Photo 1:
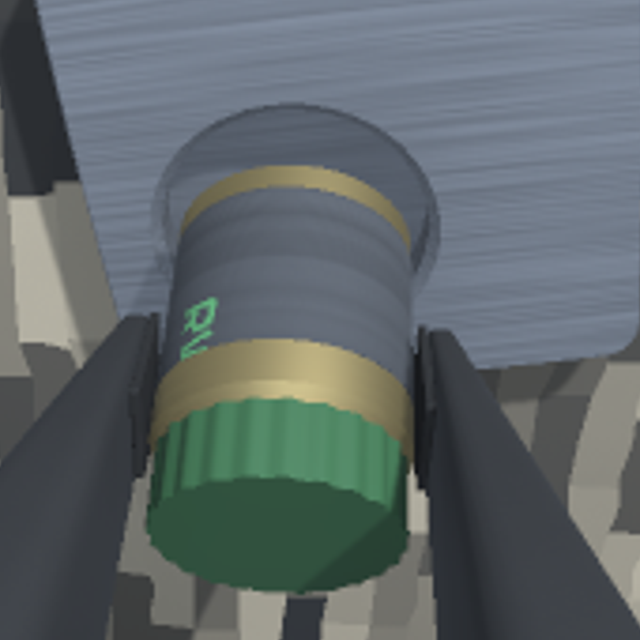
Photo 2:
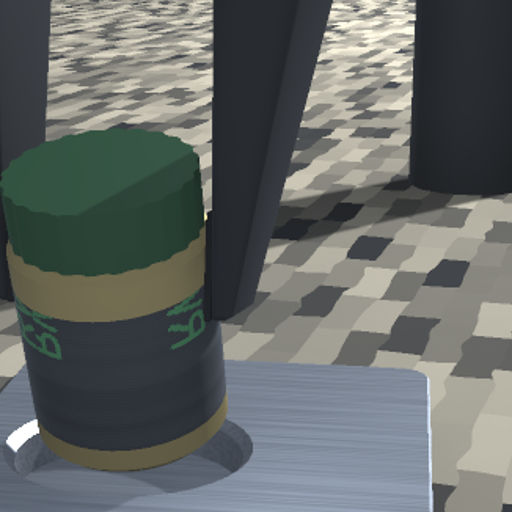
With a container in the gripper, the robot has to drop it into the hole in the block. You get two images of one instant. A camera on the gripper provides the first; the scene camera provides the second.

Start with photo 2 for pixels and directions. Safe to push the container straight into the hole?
No. Swing the container's tail end 5.9° right and 14.4° away from the camera, pivoting on its leading end. Then guide it straight in.

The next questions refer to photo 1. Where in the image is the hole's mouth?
(294, 235)

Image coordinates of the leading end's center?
(295, 238)

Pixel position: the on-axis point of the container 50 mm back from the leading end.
(279, 500)

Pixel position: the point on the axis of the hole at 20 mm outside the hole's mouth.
(289, 303)

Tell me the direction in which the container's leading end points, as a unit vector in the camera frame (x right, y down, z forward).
[0.00, -0.73, 0.68]

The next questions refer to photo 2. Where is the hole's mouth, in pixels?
(128, 445)

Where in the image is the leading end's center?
(134, 419)

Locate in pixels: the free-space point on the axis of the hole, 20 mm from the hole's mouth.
(127, 352)

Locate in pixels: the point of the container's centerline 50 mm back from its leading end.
(103, 200)

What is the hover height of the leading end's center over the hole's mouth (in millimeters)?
4.8 mm

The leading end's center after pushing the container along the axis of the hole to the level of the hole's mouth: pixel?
(134, 441)

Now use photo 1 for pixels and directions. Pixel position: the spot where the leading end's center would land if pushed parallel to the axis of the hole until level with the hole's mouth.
(296, 223)
